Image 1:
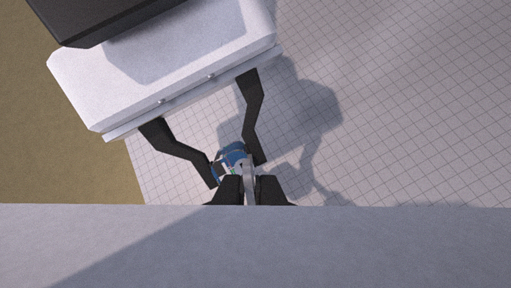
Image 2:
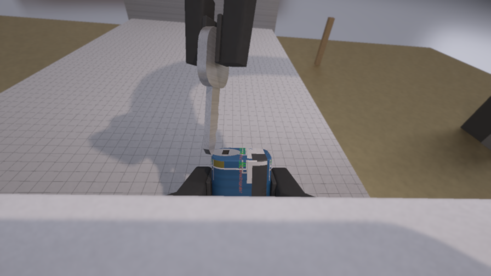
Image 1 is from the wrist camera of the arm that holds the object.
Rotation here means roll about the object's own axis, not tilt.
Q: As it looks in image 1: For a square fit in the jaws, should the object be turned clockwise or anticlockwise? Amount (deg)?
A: Clockwise, 10°
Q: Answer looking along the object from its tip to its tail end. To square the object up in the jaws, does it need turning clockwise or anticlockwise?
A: Anticlockwise
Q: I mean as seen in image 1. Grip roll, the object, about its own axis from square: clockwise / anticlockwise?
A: Anticlockwise
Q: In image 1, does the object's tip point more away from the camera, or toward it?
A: Away
